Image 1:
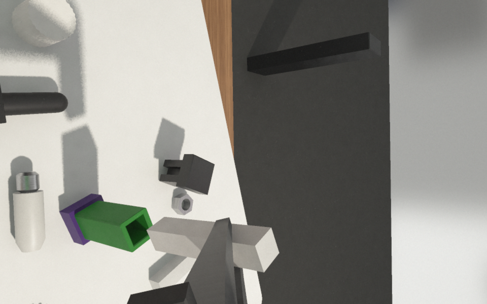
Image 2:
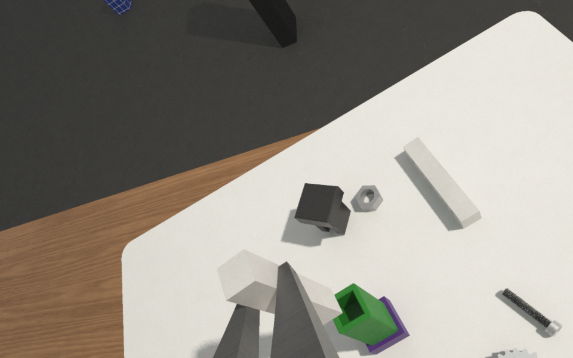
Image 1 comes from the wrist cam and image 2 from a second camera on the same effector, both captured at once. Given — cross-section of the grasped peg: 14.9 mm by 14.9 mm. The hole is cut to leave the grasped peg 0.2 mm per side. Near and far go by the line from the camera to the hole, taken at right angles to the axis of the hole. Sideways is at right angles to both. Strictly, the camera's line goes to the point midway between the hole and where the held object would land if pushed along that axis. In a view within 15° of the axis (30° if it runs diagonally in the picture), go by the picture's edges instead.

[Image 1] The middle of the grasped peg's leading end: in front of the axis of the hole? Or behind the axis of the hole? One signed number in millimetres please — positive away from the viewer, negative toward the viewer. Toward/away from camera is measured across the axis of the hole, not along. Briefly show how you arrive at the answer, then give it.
Image 1: tip at [159, 233], hole at [139, 229]
Image 2: tip at [325, 307], hole at [347, 308]
Let g be the gap along the axis, d the offset away from image 1's camera, and s the offset downward in image 1
s ≈ -0.5 mm
In image 1 it looks 12.9 mm out along the axis: 0.61 g + 0.79 d = 12.9
In image 2 it looks 5.0 mm across the axis (down is positive): -0.98 d - 0.19 s = 5.0
Solving: g = 27.6 mm, d = -5.0 mm
So: -5.0
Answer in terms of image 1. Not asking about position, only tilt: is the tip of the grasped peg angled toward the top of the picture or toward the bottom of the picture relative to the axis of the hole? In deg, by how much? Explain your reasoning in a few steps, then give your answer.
Tip at [159, 233]
50 mm back along its center line: [218, 242]
If it were straight, that would be at [220, 246]
The difference has a component of 3.8 px toward the top of the picture
At about 1.94 px/mm, that's 3.8 / 1.94 = 2.0 mm
Its rear end leans asin(2.0 / 50) = 2° that way, so its tip points toward the bottom of the picture
So: 2° down
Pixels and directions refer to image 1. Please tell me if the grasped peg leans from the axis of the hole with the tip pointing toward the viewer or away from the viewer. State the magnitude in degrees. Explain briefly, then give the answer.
If it were straight, the grasped peg would be seen about 41° from end-on
It's seen about 39° from end-on
Its rear end leans 41 - 39 = 2° toward the viewer, so its tip points away from the viewer
So: 2° away
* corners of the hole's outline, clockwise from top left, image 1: [126, 226], [143, 214], [151, 232], [134, 245]
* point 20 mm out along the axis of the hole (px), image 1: [157, 233]
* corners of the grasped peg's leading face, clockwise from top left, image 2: [309, 302], [331, 288], [342, 312], [320, 326]
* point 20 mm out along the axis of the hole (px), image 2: [334, 301]
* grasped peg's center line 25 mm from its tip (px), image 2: [303, 299]
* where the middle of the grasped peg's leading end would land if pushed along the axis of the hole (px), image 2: [344, 316]
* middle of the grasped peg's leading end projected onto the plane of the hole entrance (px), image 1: [133, 227]
